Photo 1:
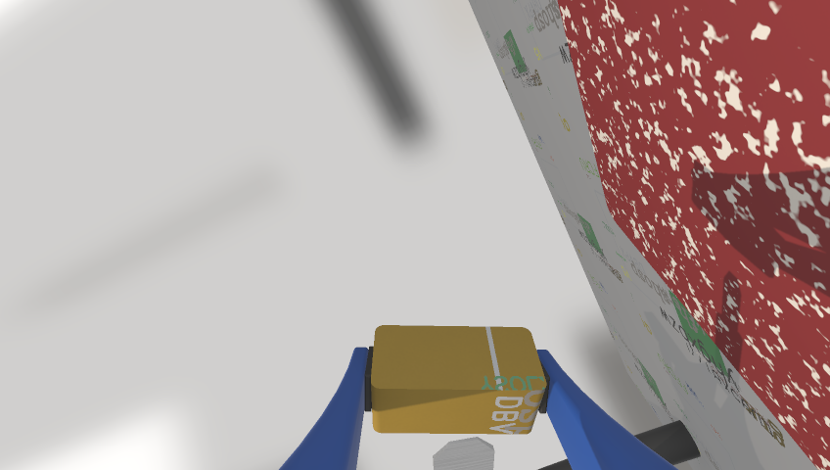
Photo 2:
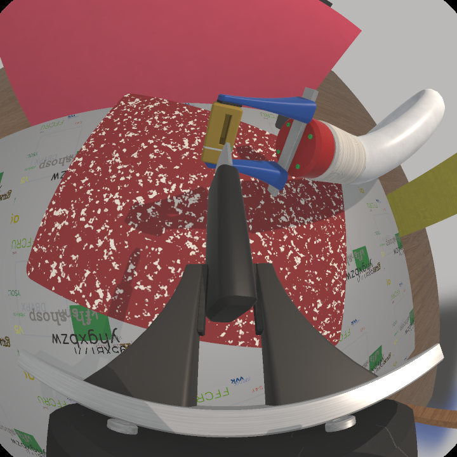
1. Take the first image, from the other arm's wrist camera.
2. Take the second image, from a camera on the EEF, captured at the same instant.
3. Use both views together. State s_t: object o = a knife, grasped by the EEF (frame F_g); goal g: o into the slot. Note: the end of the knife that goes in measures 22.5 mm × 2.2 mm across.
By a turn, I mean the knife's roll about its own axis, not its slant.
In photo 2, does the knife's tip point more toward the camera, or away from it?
Away
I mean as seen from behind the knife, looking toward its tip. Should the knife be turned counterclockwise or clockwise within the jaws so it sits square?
Counterclockwise
